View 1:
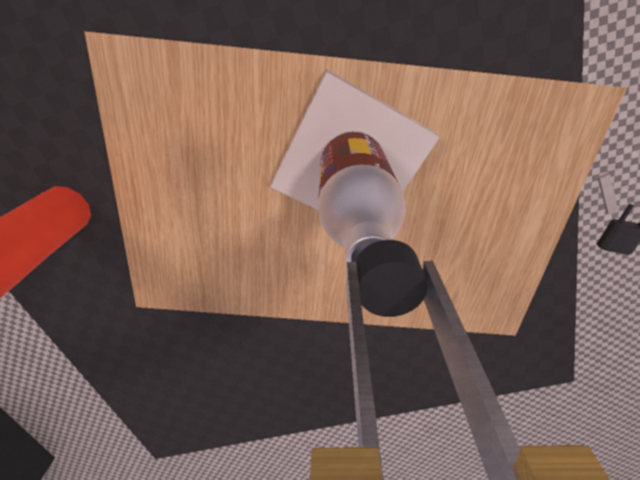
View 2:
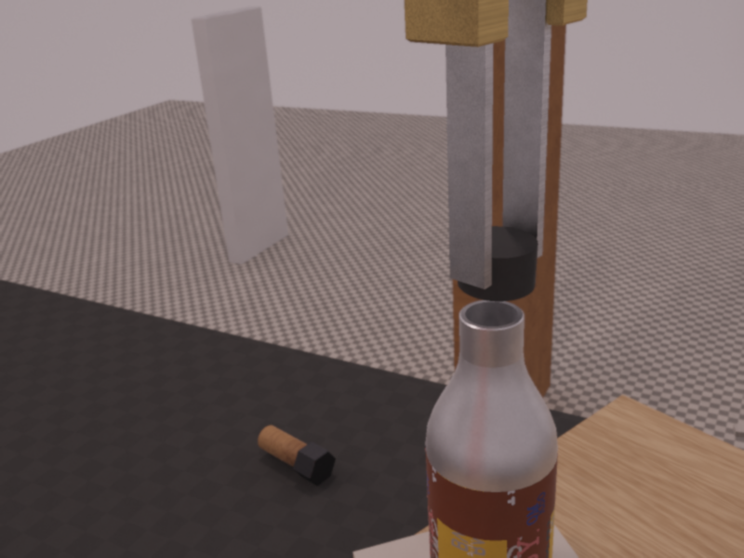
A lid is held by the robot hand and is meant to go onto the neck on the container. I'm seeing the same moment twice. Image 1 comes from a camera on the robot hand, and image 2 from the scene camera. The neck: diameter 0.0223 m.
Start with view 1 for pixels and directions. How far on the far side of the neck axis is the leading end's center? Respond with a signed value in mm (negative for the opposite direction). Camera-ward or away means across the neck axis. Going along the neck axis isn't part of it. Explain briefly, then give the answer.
View 1: leading end at (386, 266), neck at (371, 259)
View 2: leading end at (495, 283), neck at (491, 313)
Let g be the gap along the axis, d the offset away from view 1's camera, and s the offset to the right in view 1
s ≈ 5.5 mm
In view 1 it looks 4.2 mm out along the axis: 0.54 g + 0.84 d - 0.03 s = 4.2
In view 2 it looks 10.5 mm out along the axis: 0.88 g - 0.18 d + 0.43 s = 10.5
Solving: g = 9.1 mm, d = -0.7 mm
=> -0.7

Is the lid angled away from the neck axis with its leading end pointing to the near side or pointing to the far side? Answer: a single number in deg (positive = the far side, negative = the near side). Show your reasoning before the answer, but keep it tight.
If it were straight, the lid would be seen about 34° from end-on
It's seen about 36° from end-on
Its tail end leans 36 - 34 = 2° to the far side, so its leading end points to the near side
=> -2
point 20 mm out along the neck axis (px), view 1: (376, 285)
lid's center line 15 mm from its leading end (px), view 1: (391, 289)
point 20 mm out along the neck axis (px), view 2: (491, 261)
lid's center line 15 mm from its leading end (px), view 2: (497, 244)
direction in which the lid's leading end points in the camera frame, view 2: [0.03, 0.89, 0.45]
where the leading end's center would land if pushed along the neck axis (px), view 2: (495, 306)
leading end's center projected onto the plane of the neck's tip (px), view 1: (383, 255)

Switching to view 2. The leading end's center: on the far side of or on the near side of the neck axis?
far side

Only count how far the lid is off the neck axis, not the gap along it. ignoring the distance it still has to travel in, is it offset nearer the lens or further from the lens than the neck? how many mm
further from the lens, 5.3 mm
